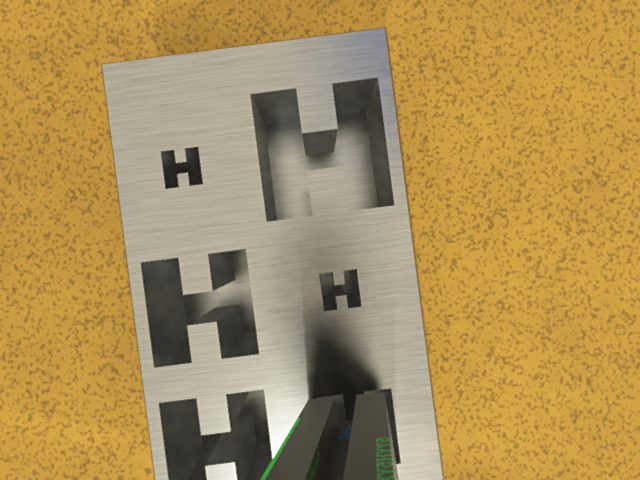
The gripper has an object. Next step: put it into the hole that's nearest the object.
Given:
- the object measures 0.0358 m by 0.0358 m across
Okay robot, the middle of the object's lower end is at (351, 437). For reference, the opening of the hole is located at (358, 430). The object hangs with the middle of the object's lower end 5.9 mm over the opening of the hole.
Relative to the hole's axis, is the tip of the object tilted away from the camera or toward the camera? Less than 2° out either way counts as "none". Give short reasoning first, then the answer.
If it were straight, the object would be seen about 33° from end-on
It's seen about 23° from end-on
Its tail end leans 33 - 23 = 10° toward the camera, so its tip points away from the camera
Answer: Away

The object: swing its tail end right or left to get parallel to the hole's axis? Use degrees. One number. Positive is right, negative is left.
8

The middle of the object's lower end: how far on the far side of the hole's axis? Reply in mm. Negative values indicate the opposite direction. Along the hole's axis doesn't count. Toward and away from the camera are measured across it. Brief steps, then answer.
Tip at (351, 437), hole at (358, 430)
Gap along the axis ≈ 5.9 mm
Pushed straight in, it lands at (350, 429)
Its miss has a component of 2.4 px toward the camera
Scale that way ≈ 2.1 px/mm
Offset = 2.4 / 2.1 = 1.1 mm
Answer: -1.1

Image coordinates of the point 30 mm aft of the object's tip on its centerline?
(346, 474)

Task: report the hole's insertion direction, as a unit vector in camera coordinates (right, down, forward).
[0.00, 0.00, 1.00]
